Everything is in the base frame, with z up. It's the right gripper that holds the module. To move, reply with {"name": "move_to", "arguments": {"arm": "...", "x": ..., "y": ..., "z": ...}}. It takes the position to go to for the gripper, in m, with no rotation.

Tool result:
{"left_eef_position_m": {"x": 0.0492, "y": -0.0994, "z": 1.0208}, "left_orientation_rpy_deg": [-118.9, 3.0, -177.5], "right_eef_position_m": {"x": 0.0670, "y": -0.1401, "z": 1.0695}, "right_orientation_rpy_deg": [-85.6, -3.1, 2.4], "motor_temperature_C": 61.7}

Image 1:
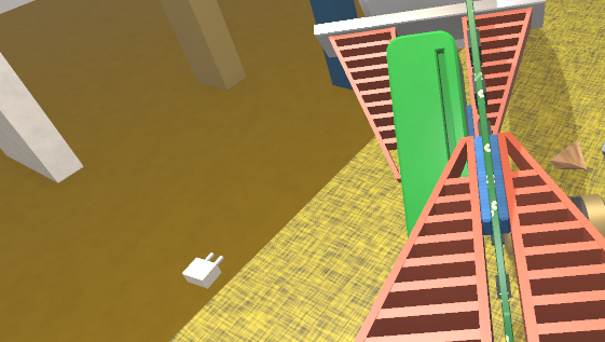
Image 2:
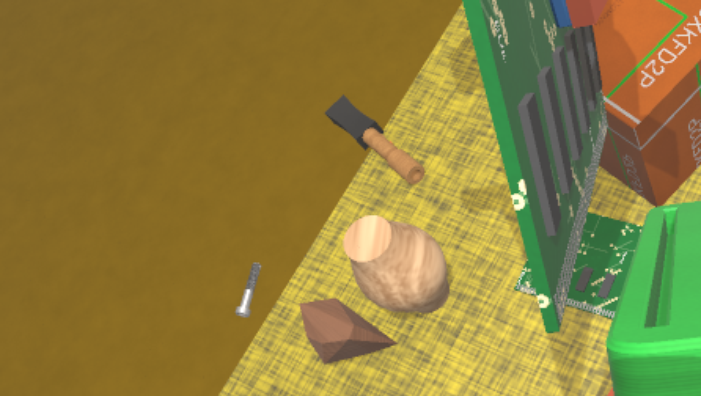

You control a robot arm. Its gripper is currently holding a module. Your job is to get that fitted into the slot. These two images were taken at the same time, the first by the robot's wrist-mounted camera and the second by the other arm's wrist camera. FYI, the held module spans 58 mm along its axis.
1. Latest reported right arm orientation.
[-85.6, -3.1, 2.4]
